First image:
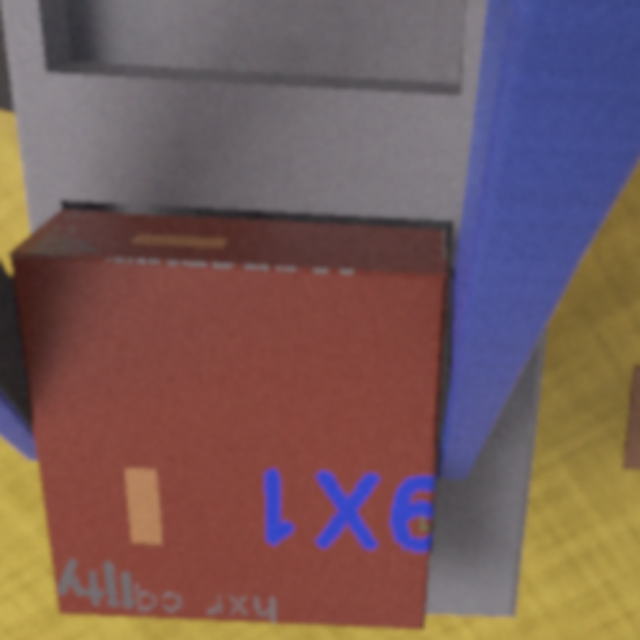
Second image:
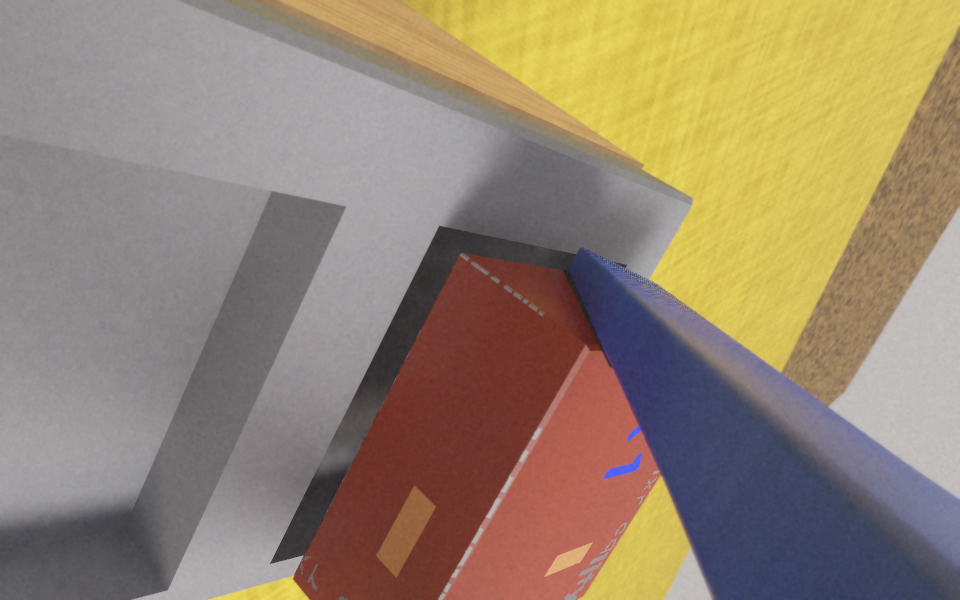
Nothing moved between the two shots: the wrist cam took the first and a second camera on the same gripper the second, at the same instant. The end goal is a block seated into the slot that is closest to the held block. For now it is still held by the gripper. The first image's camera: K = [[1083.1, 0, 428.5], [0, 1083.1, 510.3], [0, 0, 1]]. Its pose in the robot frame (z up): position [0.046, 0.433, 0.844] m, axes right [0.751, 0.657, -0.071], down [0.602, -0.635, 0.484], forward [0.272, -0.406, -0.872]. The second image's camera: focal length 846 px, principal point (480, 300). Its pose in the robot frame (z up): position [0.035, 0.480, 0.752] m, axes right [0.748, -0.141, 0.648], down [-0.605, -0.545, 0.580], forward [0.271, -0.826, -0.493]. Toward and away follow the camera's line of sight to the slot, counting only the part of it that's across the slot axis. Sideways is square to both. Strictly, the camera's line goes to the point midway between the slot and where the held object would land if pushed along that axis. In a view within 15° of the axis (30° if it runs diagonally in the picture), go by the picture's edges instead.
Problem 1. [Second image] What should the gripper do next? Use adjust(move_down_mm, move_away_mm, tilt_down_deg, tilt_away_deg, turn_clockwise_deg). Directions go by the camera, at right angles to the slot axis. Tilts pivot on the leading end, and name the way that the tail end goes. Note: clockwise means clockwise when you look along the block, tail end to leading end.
adjust(-0.4, 1.0, 0, 0, 0)
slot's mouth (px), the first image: (262, 391)
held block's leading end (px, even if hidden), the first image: (258, 395)
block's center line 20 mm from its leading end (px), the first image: (237, 455)
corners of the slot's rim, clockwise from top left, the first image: (60, 199), (453, 220), (431, 552), (97, 538)
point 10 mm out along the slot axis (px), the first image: (252, 418)
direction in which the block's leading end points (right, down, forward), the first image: [0.00, -0.49, 0.87]
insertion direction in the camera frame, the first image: [0.00, -0.49, 0.87]
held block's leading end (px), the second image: (482, 412)
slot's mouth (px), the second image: (468, 397)
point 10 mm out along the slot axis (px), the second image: (513, 435)
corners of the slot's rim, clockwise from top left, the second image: (439, 225), (627, 264), (487, 507), (269, 564)
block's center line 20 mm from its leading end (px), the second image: (578, 494)
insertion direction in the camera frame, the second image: [-0.68, -0.52, 0.51]
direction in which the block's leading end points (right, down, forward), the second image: [-0.68, -0.52, 0.51]
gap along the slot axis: 4.1 mm
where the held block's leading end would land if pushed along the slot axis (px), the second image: (464, 397)
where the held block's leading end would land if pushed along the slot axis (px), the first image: (262, 384)
